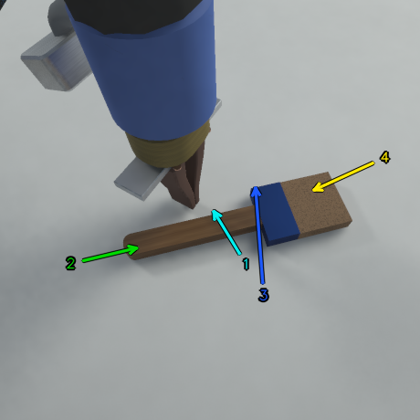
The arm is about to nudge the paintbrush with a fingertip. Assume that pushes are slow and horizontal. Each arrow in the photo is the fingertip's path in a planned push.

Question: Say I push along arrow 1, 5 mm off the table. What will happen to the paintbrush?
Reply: It slides, and turns clockwise by about 25° (seen from above).
